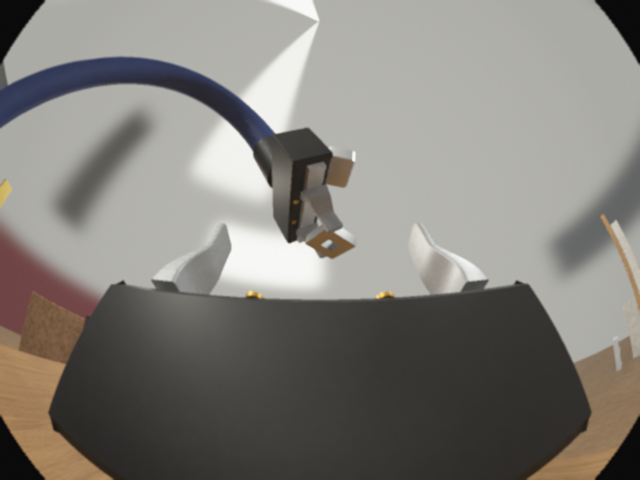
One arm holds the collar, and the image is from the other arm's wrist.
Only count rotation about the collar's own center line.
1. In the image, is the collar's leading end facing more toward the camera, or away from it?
Toward
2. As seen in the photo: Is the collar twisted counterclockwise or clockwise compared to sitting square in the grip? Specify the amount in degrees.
Clockwise, 28°
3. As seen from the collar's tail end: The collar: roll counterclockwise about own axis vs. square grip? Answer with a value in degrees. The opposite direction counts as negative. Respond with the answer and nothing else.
28
